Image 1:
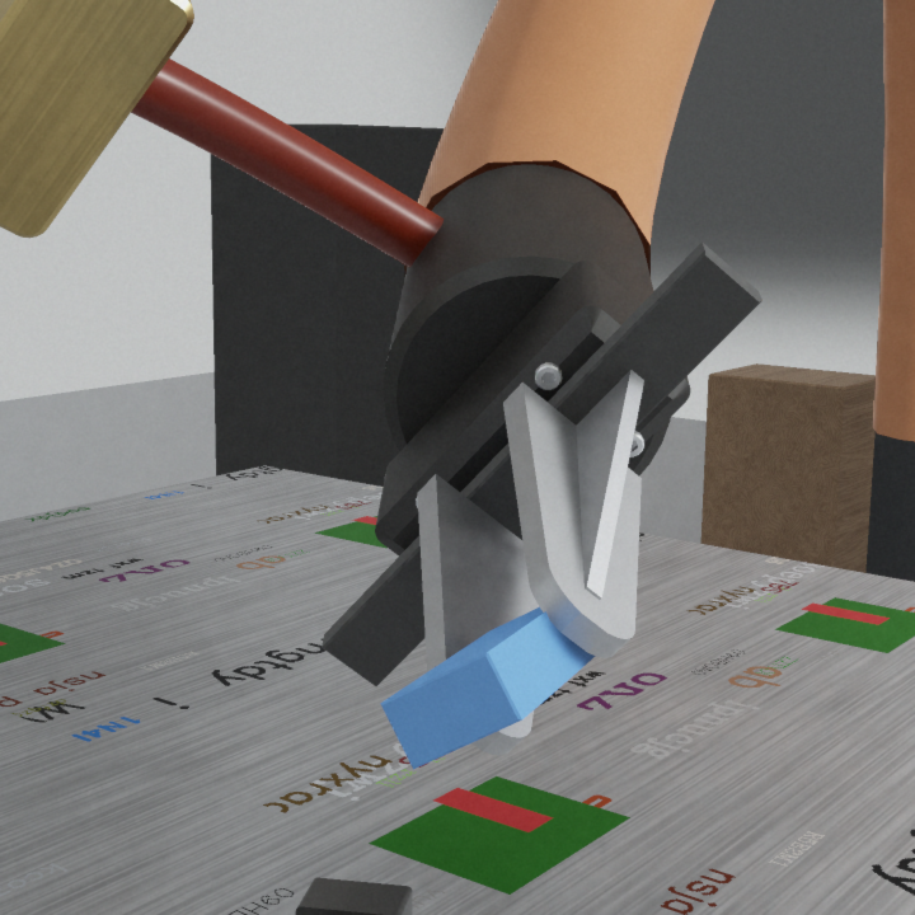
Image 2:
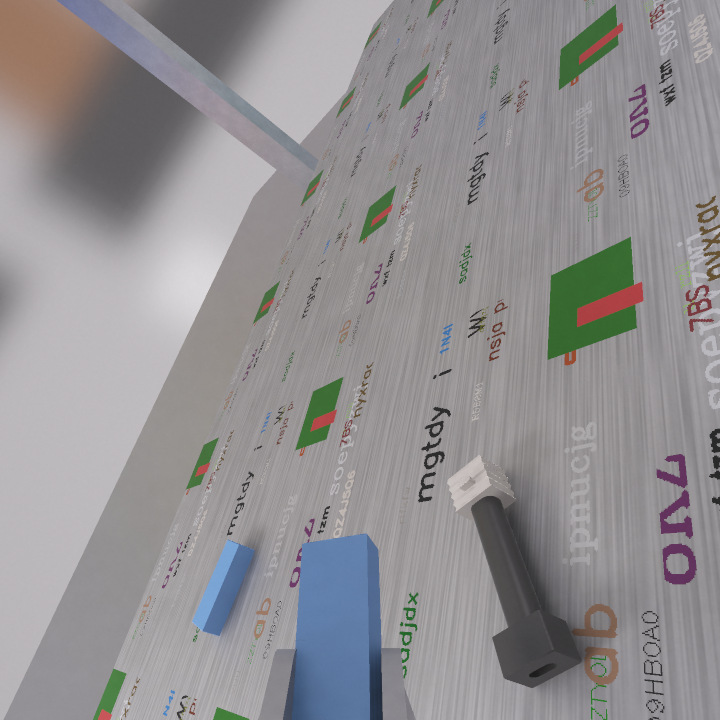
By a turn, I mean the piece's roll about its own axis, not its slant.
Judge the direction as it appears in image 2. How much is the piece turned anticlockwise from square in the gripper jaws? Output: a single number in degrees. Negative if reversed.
16.9

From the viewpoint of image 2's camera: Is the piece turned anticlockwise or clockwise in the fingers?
anticlockwise

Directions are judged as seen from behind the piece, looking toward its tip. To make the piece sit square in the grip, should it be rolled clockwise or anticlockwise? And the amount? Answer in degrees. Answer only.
16.9 deg clockwise

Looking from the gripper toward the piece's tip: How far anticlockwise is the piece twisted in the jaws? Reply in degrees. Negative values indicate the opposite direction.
16.9

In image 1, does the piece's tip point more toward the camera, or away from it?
toward
